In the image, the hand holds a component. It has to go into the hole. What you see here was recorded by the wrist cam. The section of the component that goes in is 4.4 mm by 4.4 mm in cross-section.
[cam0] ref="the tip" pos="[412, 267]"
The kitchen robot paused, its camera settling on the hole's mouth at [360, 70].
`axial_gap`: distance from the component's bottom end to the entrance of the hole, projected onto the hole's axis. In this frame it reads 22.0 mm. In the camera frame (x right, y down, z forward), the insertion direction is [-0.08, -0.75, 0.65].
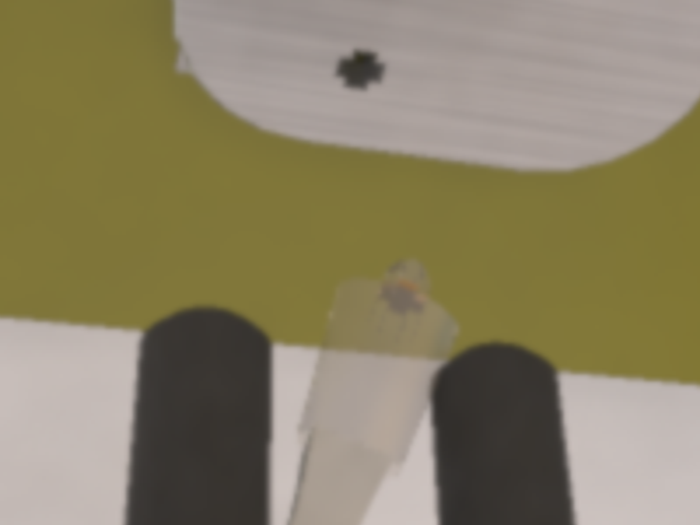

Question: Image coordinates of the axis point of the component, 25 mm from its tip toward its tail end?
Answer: [337, 485]
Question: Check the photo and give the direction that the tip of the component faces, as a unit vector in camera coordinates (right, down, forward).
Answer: [0.28, -0.77, 0.57]
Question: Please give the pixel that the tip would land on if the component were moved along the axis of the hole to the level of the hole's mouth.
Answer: [390, 119]
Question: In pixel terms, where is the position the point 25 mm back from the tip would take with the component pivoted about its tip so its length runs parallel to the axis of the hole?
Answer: [444, 482]
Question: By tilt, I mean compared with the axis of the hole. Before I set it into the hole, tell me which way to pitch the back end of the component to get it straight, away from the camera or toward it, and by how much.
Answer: Toward the camera by 2°
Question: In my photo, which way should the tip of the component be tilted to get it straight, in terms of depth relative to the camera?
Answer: Away from the camera
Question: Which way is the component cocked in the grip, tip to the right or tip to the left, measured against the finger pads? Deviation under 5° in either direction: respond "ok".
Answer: right
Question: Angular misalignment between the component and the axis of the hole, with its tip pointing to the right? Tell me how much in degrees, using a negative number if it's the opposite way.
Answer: 21
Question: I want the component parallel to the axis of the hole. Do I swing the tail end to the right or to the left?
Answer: right
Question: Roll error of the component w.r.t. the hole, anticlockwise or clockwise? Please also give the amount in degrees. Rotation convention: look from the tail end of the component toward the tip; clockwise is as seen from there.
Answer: 0°
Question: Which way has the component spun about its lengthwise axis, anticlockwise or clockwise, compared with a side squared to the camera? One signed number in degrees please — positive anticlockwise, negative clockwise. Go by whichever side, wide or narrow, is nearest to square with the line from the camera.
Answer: -3
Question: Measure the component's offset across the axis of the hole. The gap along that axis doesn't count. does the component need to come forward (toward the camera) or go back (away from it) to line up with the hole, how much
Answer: forward, 7.1 mm
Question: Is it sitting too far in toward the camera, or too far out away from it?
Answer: Too far out away from it
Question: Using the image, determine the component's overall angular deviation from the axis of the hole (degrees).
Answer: 21°
